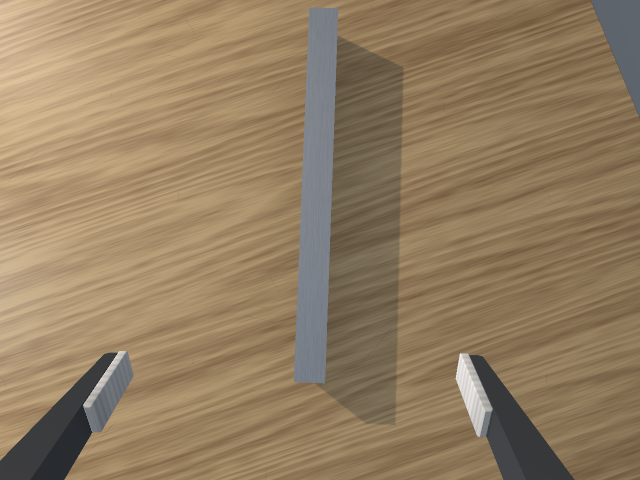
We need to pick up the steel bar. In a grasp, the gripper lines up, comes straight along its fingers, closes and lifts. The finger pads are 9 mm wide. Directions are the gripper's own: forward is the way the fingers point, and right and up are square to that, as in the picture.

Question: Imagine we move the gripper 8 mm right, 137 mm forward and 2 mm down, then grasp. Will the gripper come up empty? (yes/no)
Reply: yes

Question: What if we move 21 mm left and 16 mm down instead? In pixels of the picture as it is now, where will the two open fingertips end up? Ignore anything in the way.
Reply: [74, 402] and [379, 405]

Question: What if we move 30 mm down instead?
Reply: [150, 436] and [444, 439]

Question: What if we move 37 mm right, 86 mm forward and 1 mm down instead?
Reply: [288, 237] and [487, 238]

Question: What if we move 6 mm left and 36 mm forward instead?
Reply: [157, 294] and [413, 295]
